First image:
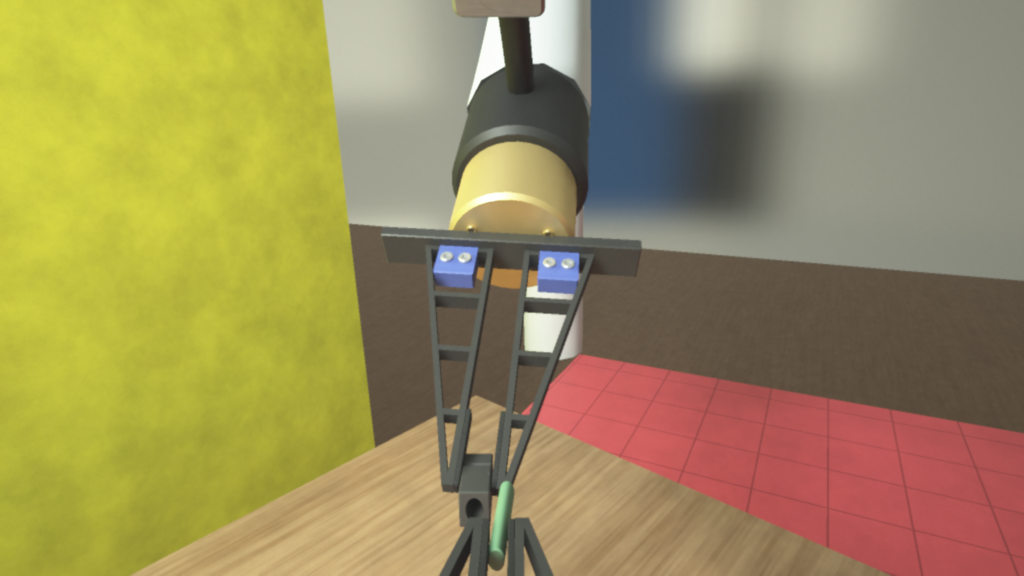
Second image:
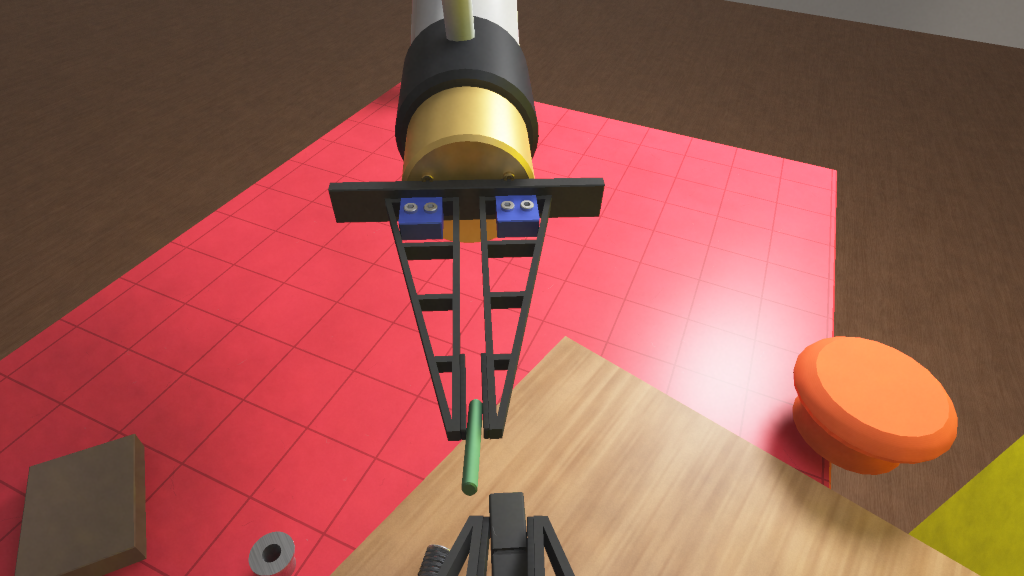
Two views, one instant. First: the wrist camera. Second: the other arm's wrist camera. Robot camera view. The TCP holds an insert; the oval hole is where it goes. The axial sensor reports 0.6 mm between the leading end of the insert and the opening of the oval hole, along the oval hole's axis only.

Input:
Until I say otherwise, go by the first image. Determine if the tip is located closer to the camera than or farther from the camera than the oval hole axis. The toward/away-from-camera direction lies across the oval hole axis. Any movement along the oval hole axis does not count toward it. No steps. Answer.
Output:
closer

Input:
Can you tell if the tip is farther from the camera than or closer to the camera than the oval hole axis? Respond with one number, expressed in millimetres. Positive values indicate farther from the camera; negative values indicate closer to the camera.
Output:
-7.9

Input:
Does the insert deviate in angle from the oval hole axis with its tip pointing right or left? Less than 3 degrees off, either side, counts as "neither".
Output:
right

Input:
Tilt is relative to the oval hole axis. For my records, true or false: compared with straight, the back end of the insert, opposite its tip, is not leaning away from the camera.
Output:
False

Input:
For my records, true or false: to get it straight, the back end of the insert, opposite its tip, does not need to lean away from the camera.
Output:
True

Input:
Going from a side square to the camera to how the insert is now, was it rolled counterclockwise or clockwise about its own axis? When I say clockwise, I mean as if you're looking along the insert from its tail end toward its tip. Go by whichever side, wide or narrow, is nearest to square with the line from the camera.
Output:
counterclockwise

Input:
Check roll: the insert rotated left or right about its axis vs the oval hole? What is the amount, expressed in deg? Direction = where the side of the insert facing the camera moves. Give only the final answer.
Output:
0 degrees

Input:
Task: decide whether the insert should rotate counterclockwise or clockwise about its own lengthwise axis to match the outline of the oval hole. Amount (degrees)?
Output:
0 degrees
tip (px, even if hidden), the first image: [507, 490]
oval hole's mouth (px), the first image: [474, 510]
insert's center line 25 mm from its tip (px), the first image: [497, 551]
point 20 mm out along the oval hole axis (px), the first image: [469, 555]
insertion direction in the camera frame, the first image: [0.01, -0.24, 0.97]
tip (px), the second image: [469, 490]
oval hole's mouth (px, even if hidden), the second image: [505, 501]
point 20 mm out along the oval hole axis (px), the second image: [502, 437]
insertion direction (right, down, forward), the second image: [0.07, 0.72, -0.69]
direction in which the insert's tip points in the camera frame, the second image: [-0.02, 0.68, -0.73]
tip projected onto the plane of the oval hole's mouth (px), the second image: [469, 492]
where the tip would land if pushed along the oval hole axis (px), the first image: [507, 489]

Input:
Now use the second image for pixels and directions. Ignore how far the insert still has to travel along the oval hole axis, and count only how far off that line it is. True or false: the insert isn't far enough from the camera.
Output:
True

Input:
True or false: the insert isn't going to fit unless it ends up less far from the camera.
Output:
False
